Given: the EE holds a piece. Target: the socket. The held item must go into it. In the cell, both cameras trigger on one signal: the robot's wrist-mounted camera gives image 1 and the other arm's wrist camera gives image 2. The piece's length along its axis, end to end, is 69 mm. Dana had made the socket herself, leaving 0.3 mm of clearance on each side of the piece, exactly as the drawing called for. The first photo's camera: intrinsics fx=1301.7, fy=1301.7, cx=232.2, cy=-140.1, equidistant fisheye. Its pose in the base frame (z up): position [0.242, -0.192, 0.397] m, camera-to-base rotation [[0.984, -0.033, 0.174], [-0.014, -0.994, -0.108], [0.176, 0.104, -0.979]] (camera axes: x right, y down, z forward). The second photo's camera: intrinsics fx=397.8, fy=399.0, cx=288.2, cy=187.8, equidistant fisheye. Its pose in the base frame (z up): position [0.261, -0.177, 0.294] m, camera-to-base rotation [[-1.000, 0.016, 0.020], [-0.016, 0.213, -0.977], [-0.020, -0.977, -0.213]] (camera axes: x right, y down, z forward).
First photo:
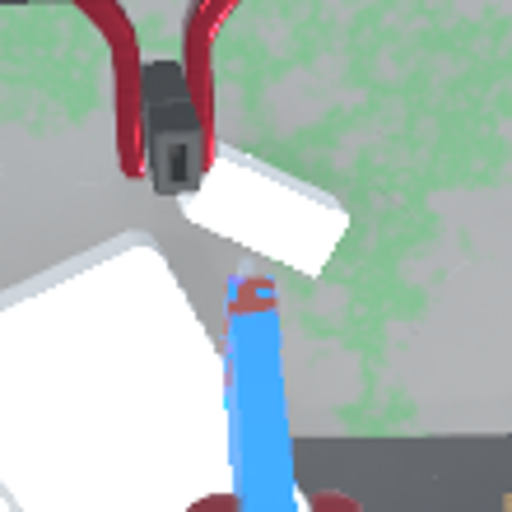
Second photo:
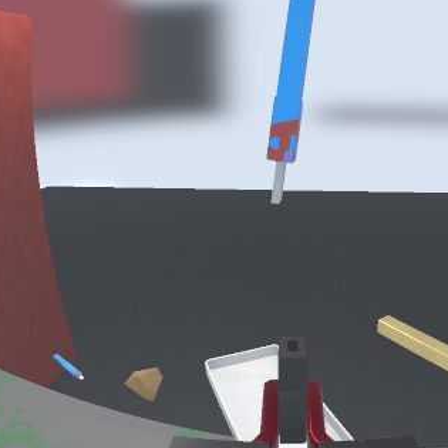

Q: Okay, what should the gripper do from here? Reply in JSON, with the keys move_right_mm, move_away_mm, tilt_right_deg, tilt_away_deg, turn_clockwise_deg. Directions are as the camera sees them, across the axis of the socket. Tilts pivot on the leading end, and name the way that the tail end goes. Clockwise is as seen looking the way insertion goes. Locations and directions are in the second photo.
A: {"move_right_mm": 3.1, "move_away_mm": 1.5, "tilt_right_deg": -7, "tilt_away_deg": 3, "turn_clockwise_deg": -5}
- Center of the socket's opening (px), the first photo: (178,164)
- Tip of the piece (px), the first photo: (244,276)
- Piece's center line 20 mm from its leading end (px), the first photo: (252,384)
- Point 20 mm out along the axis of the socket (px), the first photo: (201,244)
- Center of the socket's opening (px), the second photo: (292,345)
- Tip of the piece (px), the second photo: (276,201)
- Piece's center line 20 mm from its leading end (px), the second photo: (290,91)
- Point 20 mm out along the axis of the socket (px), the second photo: (293,252)
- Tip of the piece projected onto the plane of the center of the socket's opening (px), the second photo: (277,349)
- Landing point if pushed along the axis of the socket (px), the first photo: (203,151)
